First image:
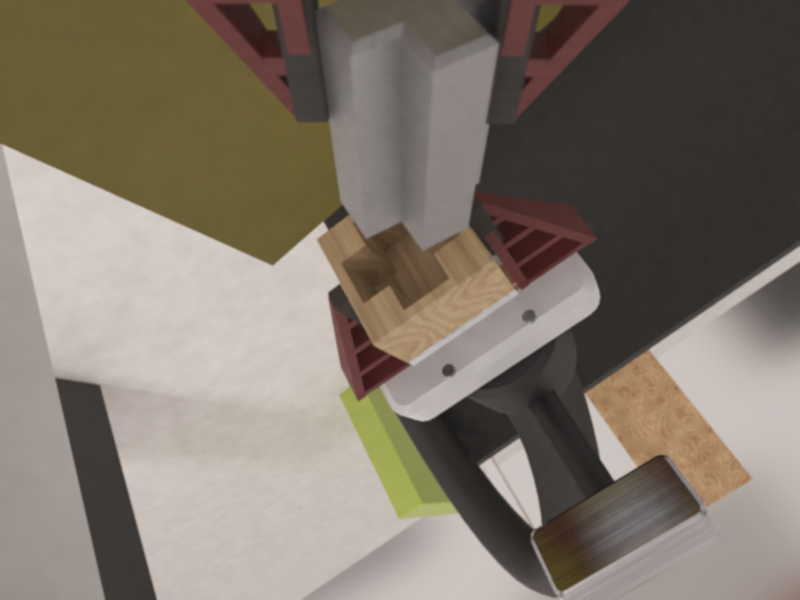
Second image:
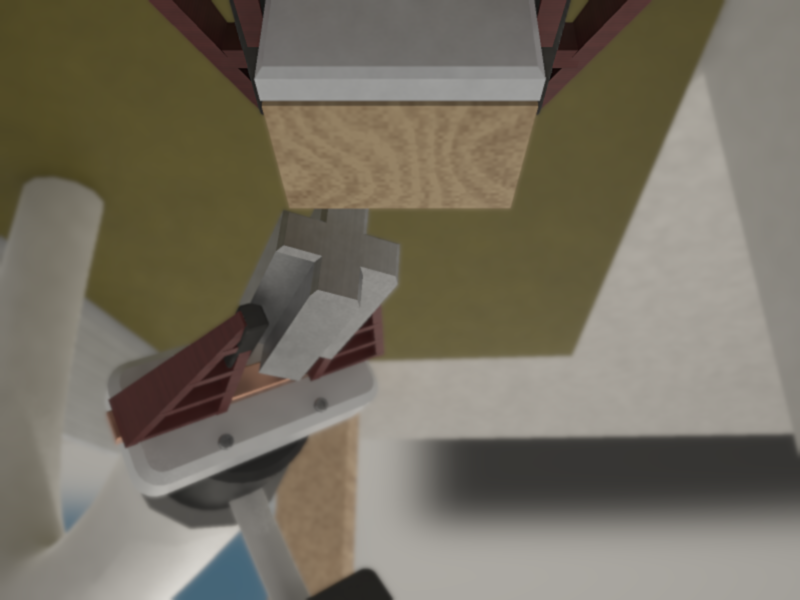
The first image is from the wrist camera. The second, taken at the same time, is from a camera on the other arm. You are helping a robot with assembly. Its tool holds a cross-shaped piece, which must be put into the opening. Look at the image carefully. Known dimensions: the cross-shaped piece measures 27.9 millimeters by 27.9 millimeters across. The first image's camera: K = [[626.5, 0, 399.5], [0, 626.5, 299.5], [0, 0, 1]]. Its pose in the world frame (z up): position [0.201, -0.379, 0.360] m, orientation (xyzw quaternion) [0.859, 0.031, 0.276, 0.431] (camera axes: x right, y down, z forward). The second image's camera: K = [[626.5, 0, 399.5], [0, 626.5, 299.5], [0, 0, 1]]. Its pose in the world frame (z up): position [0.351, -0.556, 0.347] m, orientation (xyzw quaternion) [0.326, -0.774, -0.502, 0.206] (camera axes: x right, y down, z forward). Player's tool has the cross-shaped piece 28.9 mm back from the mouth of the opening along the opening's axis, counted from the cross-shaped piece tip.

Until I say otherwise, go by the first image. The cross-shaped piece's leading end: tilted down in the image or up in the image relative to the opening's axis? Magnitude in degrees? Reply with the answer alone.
down, 10 degrees

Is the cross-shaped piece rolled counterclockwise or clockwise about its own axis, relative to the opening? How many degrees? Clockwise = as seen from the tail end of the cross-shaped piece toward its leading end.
counterclockwise, 3 degrees

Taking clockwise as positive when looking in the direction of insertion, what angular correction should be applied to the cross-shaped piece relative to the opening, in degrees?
3°

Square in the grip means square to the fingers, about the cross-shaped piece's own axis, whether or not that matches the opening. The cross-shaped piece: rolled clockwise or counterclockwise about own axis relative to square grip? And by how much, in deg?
counterclockwise, 31 degrees

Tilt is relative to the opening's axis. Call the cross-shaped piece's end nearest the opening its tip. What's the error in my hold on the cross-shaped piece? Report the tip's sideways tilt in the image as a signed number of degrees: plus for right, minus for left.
-22°

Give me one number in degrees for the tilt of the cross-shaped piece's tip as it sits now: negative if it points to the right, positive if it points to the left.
+22°
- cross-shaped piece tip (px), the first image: (410, 195)
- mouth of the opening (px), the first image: (398, 249)
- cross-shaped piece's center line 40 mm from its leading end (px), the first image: (413, 41)
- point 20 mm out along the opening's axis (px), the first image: (366, 220)
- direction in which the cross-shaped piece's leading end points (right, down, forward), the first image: [0.00, 0.46, 0.89]
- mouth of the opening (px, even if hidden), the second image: (400, 125)
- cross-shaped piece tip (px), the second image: (343, 244)
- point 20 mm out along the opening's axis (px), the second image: (400, 192)
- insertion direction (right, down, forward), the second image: [0.00, -0.45, -0.89]
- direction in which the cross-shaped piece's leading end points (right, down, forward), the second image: [0.41, -0.44, -0.80]
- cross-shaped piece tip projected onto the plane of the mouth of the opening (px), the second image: (330, 158)
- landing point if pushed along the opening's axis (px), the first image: (450, 242)
